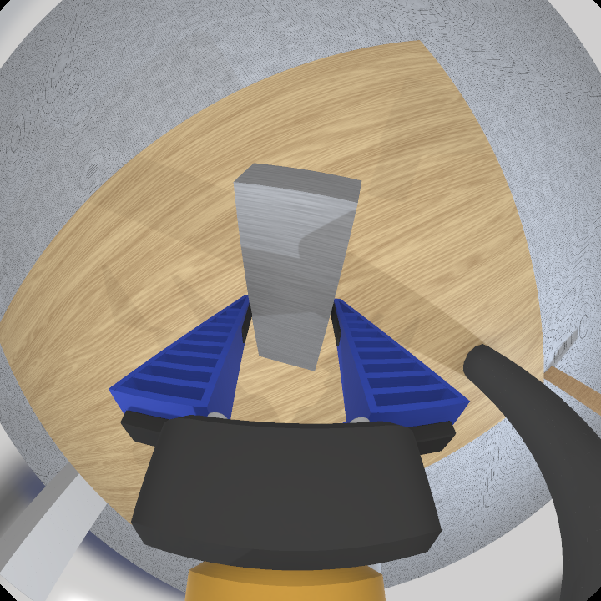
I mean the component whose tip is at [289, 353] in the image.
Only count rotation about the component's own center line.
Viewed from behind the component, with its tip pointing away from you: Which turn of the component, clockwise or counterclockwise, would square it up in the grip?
Counterclockwise

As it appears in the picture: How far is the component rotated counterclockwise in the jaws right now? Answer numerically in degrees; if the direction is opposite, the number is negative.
-14

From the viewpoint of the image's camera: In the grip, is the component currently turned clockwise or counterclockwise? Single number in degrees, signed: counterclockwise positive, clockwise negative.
-14

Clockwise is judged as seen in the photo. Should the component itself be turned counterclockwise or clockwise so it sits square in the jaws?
Counterclockwise
